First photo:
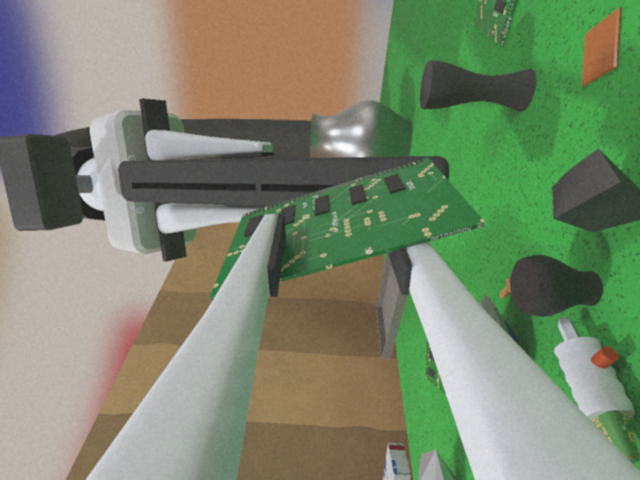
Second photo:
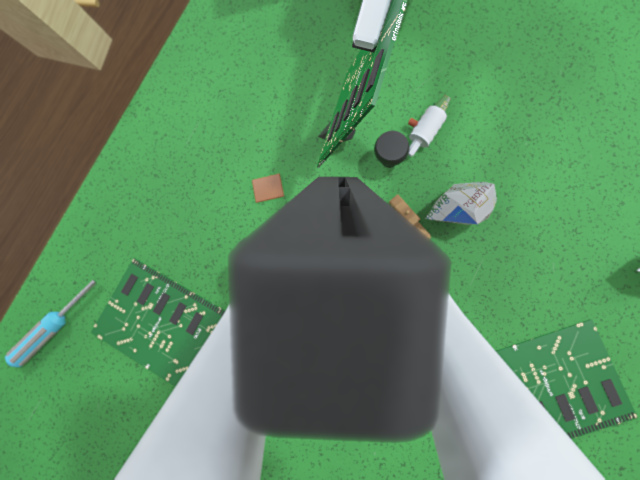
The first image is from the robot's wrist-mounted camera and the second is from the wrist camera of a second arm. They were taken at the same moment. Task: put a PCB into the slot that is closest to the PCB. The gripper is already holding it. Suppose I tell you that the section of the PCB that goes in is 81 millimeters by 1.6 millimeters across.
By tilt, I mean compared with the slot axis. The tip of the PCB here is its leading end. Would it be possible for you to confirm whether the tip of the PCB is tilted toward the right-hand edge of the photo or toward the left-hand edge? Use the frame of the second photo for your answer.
It is tilted toward the left-hand edge.
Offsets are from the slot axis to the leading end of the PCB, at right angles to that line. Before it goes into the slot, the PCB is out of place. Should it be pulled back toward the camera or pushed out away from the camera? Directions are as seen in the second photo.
Pulled back
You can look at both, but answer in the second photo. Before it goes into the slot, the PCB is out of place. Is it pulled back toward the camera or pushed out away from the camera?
Pushed out
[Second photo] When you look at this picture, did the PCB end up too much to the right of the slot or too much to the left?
left
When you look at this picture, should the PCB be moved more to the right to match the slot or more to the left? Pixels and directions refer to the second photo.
right
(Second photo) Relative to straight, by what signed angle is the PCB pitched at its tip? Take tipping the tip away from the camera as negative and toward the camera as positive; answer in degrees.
+22°
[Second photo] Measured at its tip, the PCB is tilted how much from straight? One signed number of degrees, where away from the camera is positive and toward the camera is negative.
-22°
